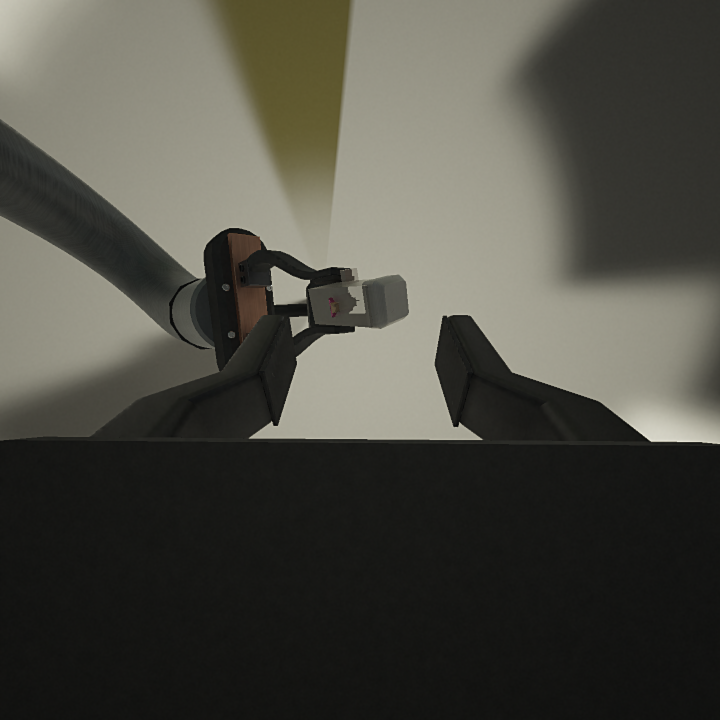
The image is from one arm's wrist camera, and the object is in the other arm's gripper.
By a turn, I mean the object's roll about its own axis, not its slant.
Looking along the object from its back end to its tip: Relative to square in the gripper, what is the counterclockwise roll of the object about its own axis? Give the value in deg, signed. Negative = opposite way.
-11
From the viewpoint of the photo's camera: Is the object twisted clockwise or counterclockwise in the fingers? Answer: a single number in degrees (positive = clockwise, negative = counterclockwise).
-11
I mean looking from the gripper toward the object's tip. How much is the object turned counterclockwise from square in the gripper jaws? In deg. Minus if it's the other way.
-11
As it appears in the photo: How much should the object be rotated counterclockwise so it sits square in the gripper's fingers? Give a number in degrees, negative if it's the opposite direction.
-11
